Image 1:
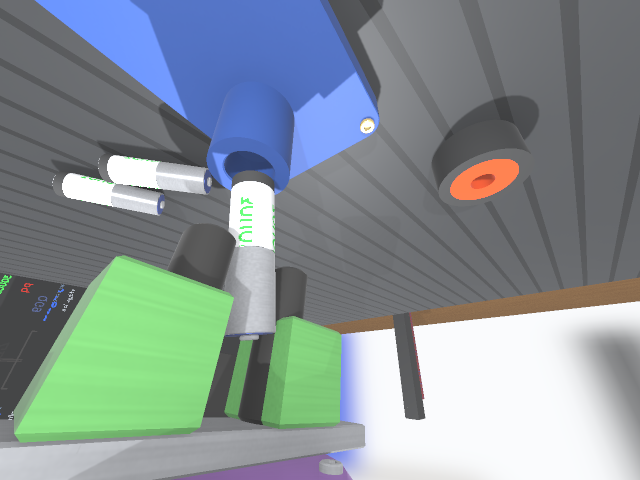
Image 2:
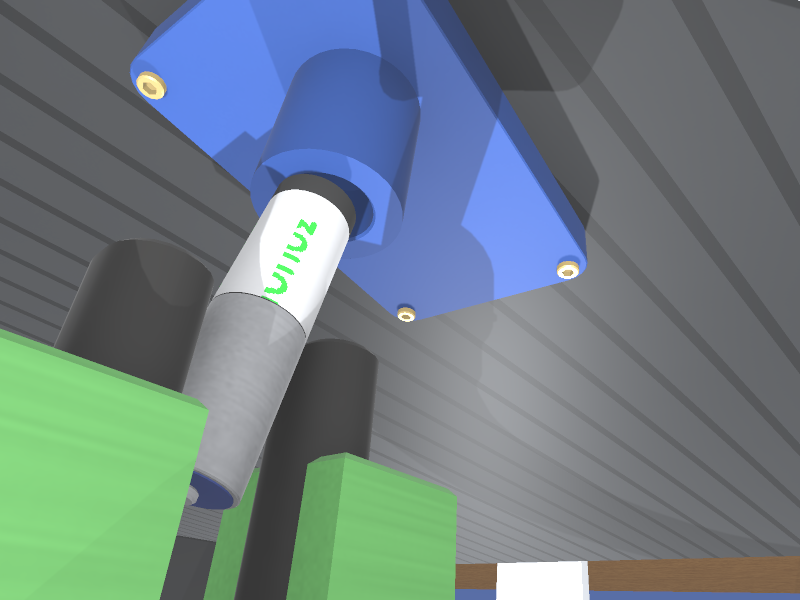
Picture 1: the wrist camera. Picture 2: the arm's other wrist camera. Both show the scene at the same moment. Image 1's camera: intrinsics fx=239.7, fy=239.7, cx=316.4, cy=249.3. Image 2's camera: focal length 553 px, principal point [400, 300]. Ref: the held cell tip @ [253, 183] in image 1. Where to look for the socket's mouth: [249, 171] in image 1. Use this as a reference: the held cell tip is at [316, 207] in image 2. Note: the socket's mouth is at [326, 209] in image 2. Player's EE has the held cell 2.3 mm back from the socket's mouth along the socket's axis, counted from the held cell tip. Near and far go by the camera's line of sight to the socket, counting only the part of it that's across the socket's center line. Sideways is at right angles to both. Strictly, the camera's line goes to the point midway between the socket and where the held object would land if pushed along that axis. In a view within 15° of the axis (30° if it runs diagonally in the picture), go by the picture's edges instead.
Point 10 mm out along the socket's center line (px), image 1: [245, 195]
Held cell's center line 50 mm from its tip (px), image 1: [249, 335]
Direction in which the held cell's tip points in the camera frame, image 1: [-0.07, -0.93, 0.36]
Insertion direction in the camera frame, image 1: [0.02, -0.89, 0.45]
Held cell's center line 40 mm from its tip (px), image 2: [216, 409]
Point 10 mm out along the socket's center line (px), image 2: [314, 253]
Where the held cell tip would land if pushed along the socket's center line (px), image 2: [319, 197]
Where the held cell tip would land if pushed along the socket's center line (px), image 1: [254, 178]
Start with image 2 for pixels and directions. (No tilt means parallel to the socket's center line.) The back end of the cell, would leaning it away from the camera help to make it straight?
Yes
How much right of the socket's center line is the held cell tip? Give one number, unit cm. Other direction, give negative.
-0.18
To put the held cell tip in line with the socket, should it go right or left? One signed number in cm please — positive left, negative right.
-0.18
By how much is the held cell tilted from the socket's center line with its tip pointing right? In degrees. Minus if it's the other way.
7
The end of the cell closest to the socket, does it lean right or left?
It leans right.
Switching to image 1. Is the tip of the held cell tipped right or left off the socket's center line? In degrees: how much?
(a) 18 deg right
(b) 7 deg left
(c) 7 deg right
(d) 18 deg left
b
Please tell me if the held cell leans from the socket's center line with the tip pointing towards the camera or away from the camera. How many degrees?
Towards, 4 deg
